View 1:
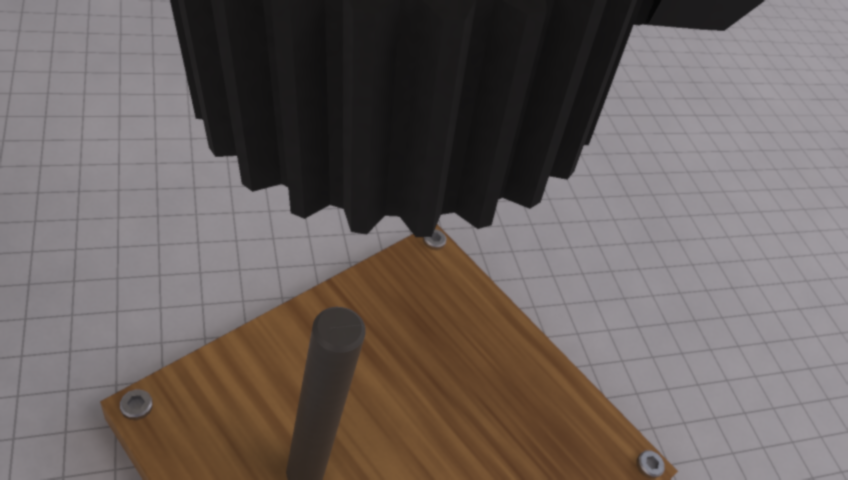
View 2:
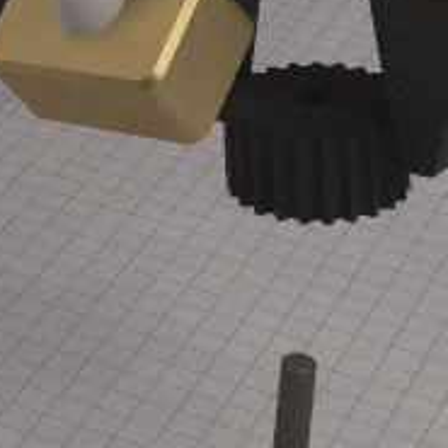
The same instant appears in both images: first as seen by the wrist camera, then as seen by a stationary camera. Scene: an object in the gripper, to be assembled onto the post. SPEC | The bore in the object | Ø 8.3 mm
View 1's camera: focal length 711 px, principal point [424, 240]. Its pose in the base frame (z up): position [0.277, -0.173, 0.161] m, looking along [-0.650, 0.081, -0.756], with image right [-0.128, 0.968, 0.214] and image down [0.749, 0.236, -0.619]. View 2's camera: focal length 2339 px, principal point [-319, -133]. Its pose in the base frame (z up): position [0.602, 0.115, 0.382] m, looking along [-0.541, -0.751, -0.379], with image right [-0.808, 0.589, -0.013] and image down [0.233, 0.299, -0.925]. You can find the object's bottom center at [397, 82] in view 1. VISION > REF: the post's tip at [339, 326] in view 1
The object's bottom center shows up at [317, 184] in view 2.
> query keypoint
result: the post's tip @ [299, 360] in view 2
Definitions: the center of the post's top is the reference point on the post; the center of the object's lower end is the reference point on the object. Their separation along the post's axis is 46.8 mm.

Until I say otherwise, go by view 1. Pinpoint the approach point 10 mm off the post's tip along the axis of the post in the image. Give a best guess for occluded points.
[348, 289]
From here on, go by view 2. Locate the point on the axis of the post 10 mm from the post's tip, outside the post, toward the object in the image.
[303, 323]
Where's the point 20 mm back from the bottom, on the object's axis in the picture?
[314, 102]
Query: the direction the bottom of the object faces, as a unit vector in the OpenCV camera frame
[0.11, 0.95, 0.30]
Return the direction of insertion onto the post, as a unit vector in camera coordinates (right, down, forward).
[0.01, 0.93, 0.38]
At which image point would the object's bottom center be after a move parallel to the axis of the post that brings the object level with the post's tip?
[299, 360]
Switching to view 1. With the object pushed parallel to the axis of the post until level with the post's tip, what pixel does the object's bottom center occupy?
[339, 326]
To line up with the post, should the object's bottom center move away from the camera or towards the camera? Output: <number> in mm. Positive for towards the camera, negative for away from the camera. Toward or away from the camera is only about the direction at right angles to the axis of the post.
0
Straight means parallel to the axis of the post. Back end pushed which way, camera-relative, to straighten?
Away from the camera.
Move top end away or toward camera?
away
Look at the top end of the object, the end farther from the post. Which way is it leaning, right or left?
Left
